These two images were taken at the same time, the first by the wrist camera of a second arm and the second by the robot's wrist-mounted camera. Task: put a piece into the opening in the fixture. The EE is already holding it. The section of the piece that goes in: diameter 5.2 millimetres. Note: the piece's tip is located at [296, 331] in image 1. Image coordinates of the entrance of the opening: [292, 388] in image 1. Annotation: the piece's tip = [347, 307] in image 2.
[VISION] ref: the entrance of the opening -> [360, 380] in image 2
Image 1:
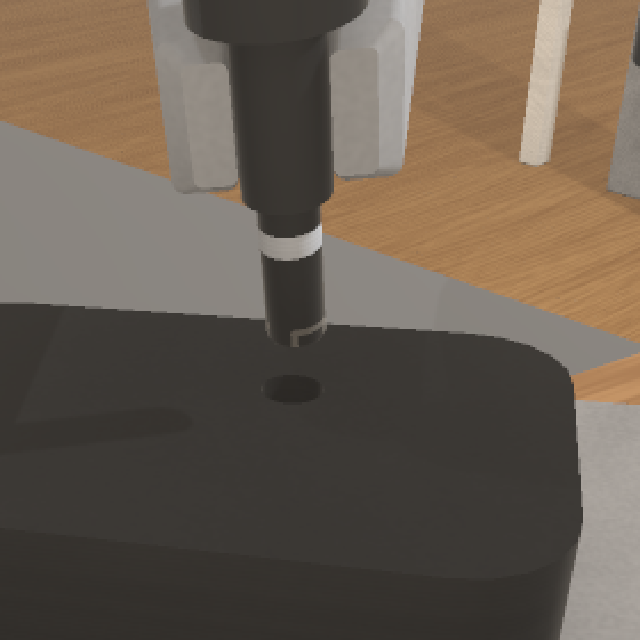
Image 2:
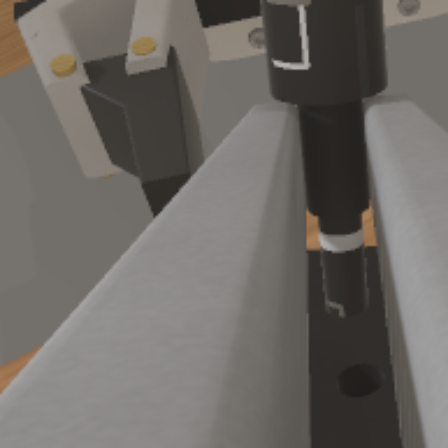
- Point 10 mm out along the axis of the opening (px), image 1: [294, 289]
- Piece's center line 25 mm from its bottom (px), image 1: [278, 46]
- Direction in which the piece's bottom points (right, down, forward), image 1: [0.13, 0.71, 0.70]
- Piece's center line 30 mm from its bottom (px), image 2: [327, 68]
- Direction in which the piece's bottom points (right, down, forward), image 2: [0.07, 0.93, 0.37]
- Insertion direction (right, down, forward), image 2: [0.14, 0.84, 0.53]
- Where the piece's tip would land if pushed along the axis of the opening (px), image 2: [356, 356]
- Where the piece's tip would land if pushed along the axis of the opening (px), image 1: [294, 410]

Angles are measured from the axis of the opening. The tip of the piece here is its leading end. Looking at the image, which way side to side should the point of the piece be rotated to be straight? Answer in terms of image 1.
Left

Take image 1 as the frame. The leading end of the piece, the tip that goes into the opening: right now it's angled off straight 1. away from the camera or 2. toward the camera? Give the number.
1

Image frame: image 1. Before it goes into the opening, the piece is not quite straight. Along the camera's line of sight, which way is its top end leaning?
Toward the camera

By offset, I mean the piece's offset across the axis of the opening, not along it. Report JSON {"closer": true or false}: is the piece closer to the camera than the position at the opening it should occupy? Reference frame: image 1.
{"closer": true}
